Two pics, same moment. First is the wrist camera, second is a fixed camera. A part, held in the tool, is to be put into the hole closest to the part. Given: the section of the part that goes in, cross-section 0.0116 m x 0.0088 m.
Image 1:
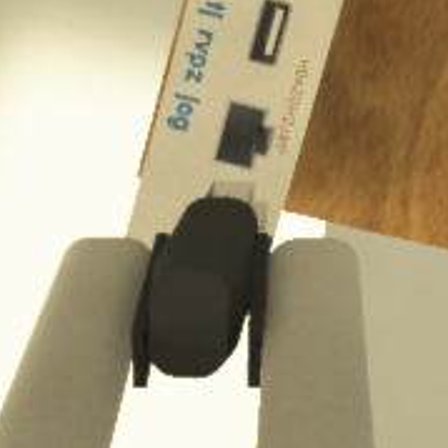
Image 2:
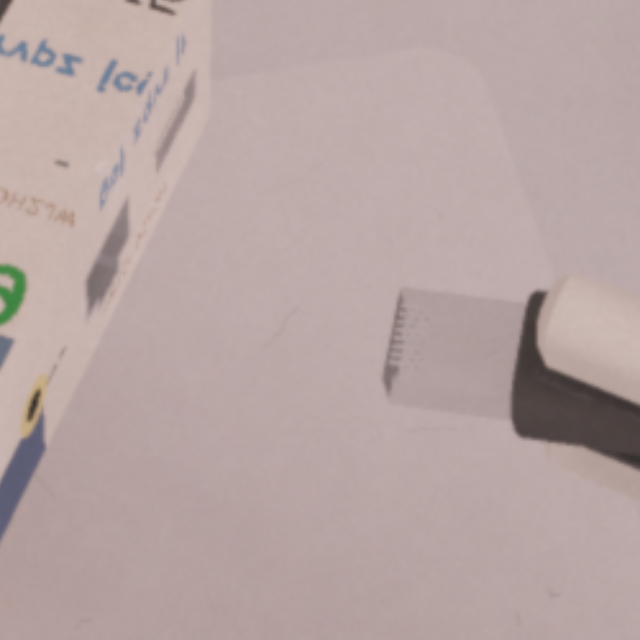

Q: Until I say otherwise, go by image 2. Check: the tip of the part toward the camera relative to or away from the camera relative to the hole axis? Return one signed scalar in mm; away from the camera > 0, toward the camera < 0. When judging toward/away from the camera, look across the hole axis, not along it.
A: 0
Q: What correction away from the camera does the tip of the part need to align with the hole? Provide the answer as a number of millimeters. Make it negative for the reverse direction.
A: 0
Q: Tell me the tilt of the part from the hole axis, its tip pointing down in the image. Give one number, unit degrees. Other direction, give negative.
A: 9.3
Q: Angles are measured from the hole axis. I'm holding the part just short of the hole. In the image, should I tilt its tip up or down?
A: Up
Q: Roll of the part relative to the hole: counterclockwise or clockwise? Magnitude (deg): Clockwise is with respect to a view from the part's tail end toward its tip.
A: Counterclockwise, 14.1°
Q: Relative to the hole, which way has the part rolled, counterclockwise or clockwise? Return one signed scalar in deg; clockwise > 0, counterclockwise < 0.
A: -14.1
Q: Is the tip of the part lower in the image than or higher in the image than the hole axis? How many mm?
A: 0 mm
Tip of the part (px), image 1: [233, 215]
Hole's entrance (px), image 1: [240, 135]
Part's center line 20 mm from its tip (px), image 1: [214, 261]
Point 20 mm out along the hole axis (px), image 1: [236, 178]
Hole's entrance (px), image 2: [107, 257]
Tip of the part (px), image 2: [394, 345]
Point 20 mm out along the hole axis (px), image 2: [267, 307]
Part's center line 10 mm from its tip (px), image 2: [480, 356]
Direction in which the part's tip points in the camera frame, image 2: [-0.96, -0.08, 0.25]
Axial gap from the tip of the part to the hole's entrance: 35 mm
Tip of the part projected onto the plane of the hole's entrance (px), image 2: [108, 255]
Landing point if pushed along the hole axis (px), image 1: [241, 133]
